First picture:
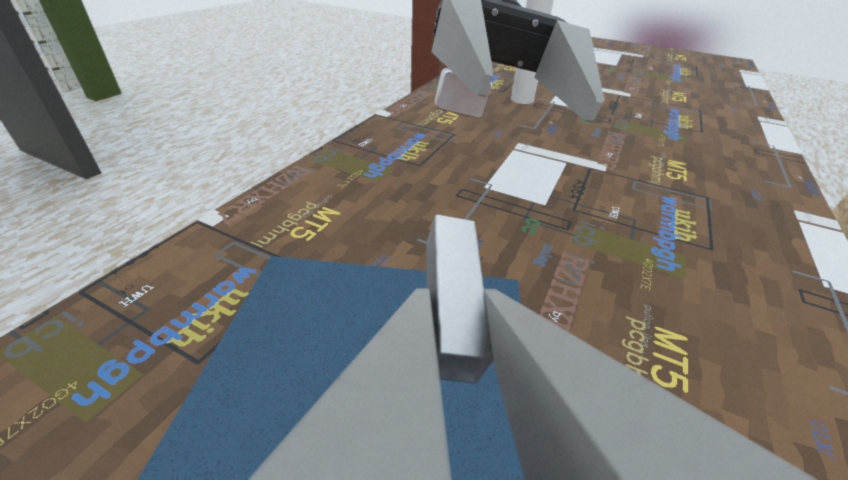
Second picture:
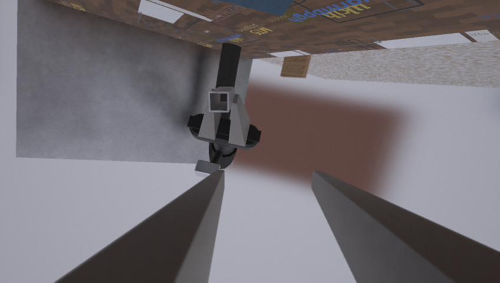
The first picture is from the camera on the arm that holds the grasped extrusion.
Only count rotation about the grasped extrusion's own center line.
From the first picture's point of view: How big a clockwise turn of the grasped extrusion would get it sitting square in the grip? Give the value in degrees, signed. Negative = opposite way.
-12
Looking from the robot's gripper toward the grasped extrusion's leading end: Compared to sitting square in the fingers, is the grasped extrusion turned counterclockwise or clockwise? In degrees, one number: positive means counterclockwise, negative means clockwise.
-12
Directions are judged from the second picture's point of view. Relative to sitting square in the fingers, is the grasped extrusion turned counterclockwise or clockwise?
Counterclockwise
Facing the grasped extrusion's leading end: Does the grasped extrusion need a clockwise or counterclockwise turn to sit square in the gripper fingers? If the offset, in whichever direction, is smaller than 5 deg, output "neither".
Clockwise
